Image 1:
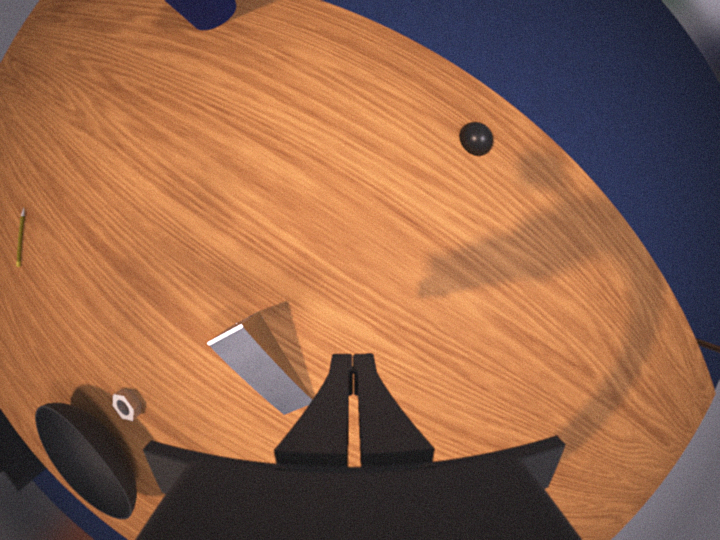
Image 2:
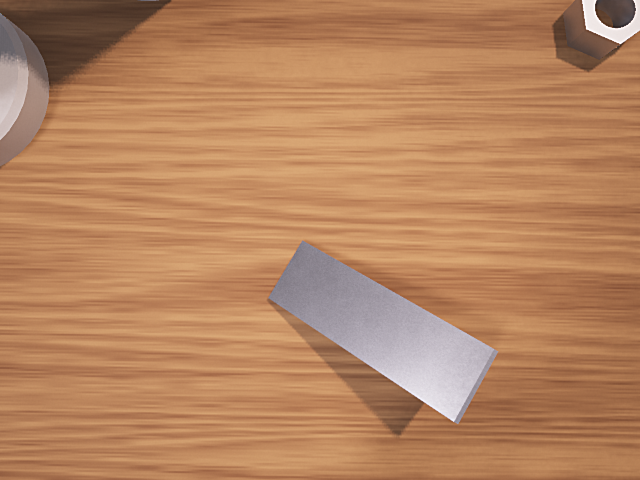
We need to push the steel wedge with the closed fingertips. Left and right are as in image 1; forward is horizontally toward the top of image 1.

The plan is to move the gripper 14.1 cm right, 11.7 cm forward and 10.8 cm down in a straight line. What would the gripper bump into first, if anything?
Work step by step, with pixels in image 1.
Path of the gripper's tip: (352, 365) to (504, 184)
Height above the table: 10.0 cm to -0.8 cm
After 19.8 cm, a finger hits the table at (501, 198).
Answer: The table
